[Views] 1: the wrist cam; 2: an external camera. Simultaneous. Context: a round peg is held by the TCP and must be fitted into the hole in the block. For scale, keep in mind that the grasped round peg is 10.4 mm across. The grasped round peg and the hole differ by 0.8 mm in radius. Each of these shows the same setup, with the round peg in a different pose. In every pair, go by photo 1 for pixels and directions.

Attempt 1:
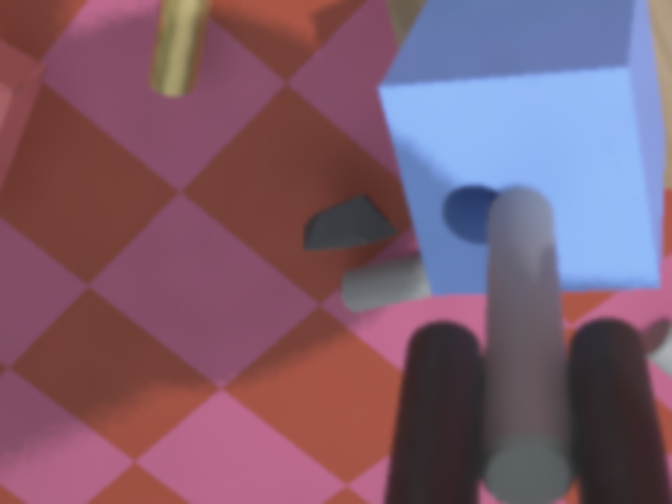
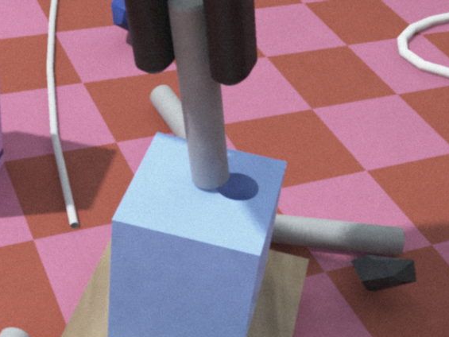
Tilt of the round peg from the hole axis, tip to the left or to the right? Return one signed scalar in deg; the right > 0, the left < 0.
-7.3
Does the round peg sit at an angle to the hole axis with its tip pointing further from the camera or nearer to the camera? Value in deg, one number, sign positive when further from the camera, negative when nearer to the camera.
8.4

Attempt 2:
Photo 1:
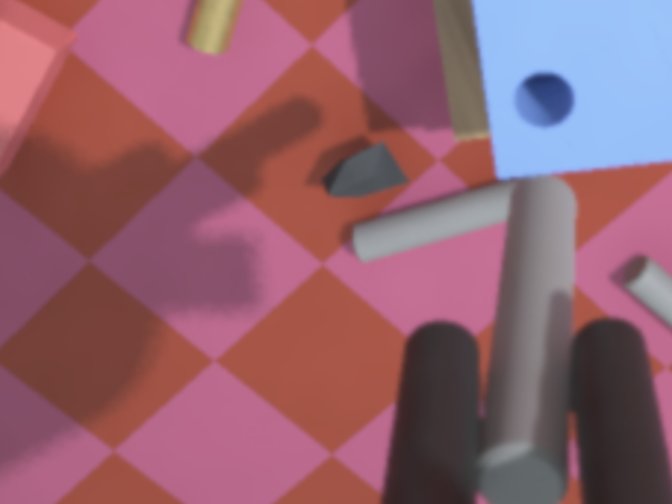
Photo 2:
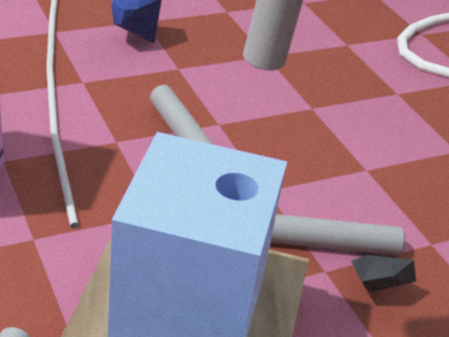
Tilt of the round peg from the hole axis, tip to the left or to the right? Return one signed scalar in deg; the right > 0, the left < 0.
4.6
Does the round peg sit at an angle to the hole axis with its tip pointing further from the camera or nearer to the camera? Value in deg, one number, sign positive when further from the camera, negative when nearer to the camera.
-3.7
